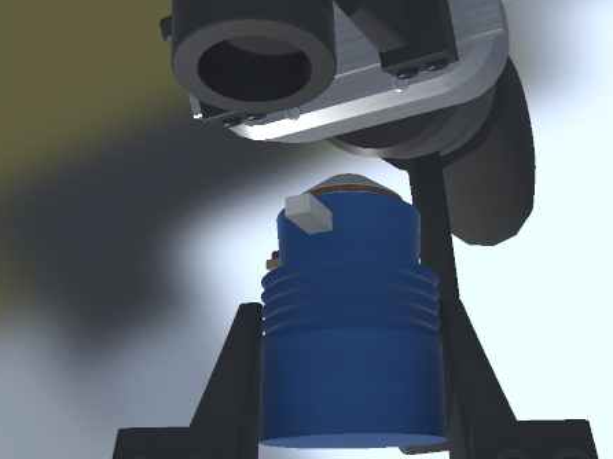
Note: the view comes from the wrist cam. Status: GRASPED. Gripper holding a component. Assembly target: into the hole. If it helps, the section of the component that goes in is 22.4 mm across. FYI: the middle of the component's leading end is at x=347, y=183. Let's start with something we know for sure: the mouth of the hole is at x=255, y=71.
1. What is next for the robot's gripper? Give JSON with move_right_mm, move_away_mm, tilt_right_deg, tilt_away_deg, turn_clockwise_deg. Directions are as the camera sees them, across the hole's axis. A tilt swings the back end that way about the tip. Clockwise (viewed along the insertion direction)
{"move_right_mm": -18.3, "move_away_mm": 0.8, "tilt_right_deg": 2, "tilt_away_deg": 0, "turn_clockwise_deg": 0}
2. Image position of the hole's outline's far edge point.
x=259, y=102
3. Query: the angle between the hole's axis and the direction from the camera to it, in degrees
56°
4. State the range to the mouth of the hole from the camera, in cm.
16.2 cm
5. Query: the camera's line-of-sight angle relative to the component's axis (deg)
65°
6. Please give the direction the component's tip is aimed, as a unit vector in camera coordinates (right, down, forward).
[-0.02, -0.96, 0.27]
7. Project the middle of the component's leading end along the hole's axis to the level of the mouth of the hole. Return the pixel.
x=340, y=66
